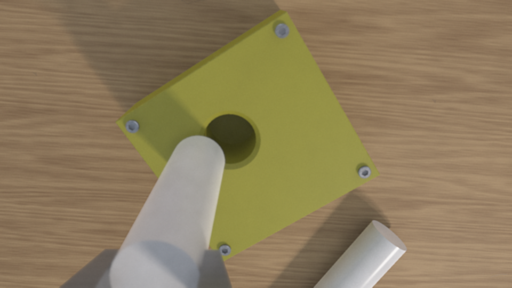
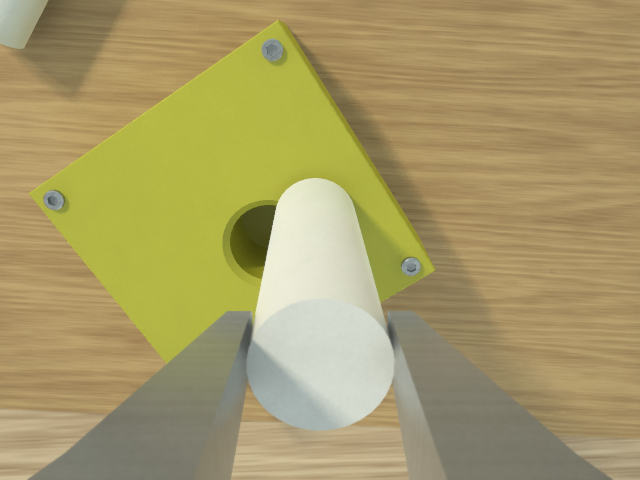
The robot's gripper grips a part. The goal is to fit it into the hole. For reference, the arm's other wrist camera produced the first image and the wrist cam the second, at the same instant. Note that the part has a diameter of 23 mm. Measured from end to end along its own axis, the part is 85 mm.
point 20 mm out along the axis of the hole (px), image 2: [262, 269]
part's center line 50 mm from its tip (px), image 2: [317, 282]
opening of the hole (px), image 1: [229, 140]
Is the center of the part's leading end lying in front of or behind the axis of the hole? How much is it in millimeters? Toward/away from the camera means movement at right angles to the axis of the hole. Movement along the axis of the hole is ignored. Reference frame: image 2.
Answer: in front, 10.8 mm
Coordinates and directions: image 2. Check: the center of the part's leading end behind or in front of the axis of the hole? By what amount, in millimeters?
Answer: in front, 10.8 mm
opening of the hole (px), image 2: [268, 245]
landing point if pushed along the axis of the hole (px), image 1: [199, 159]
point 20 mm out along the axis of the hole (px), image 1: [227, 156]
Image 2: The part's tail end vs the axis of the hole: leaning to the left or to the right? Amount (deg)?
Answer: right, 1.0°
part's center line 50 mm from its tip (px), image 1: [179, 214]
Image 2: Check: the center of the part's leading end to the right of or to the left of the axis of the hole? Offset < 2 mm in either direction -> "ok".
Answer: right
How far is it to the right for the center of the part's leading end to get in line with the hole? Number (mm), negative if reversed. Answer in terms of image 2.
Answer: -12.1
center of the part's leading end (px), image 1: [198, 160]
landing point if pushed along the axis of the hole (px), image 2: [315, 216]
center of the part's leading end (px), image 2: [315, 217]
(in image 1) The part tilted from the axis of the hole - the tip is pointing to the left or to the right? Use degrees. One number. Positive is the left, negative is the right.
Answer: -0.9
